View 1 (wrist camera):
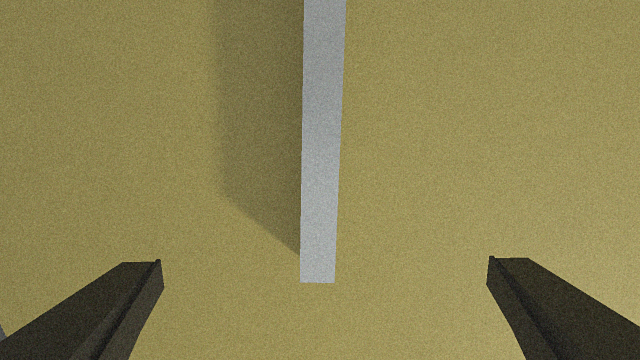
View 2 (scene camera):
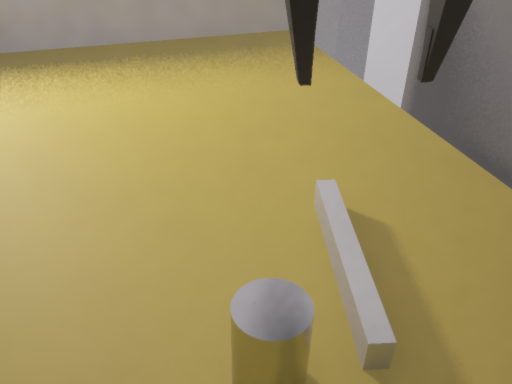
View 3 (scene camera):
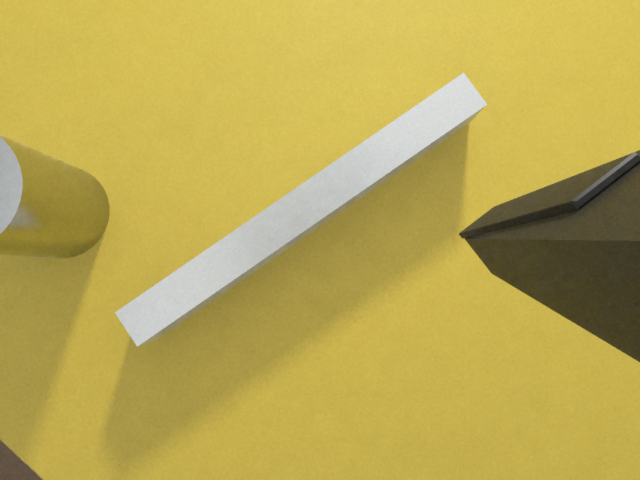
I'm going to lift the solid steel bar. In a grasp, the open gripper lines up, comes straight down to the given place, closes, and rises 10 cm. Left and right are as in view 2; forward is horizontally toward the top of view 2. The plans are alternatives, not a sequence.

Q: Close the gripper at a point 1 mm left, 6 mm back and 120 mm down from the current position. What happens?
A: The fingers miss it, and close on air.

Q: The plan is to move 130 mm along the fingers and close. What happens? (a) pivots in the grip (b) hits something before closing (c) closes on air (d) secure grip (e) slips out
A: d

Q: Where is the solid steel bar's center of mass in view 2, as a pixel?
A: (346, 257)
